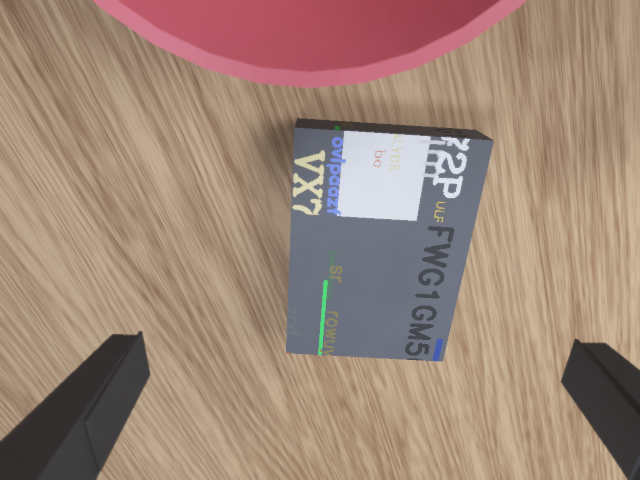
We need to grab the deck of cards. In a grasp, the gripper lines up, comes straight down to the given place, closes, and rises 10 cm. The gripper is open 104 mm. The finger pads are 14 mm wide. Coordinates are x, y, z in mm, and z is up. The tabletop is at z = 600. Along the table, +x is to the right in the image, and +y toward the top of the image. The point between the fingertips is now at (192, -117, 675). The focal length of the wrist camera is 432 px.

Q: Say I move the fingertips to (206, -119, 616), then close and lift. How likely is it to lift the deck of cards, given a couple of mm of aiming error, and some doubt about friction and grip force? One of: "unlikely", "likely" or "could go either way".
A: could go either way

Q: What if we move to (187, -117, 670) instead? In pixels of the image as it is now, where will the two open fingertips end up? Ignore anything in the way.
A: (135, 339) and (536, 346)

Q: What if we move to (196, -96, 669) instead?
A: (161, 264) and (594, 272)
